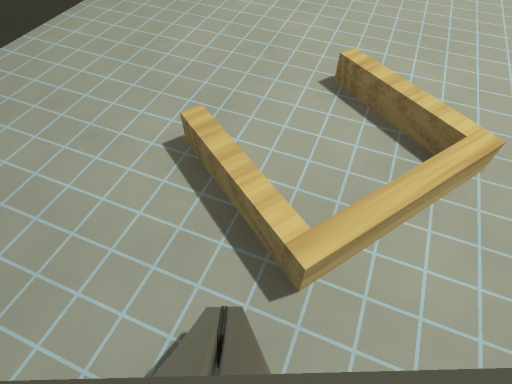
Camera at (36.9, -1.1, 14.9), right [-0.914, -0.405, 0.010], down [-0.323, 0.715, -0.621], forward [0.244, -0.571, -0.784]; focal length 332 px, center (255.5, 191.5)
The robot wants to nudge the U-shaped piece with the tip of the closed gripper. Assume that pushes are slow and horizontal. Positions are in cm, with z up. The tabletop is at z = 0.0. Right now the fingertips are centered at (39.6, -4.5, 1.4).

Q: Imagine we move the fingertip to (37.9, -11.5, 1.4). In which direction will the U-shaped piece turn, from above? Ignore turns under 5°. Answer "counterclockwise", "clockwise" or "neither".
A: neither

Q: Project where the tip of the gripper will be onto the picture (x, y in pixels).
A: (317, 204)

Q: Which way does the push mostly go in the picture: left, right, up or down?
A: up

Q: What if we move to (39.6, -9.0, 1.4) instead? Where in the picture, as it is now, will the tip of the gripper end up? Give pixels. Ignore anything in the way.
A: (268, 232)

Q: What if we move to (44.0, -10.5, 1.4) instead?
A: (200, 180)

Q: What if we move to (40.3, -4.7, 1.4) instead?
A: (211, 308)

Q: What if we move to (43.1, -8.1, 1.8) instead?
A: (191, 216)

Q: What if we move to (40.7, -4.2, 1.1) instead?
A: (195, 319)
